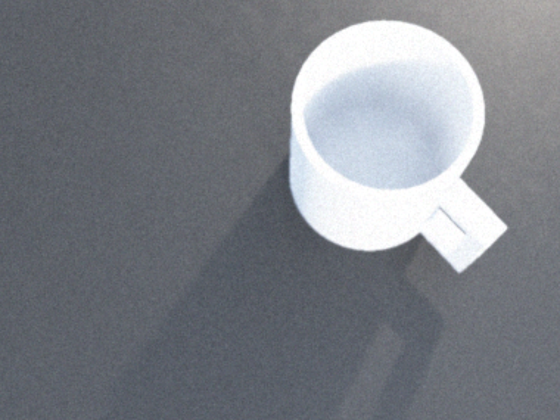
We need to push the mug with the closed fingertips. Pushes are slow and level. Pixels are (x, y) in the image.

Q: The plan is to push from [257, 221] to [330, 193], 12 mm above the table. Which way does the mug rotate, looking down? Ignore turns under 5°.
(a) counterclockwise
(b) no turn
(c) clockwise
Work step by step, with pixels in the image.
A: In the image, it goes mostly right.
The center of mass is at [384, 159]. Projected to the push's height, it's at [378, 176].
The push's line passes through the center of mass.
Pushing right, through the center of mass, slides it with almost no turn.
Answer: b
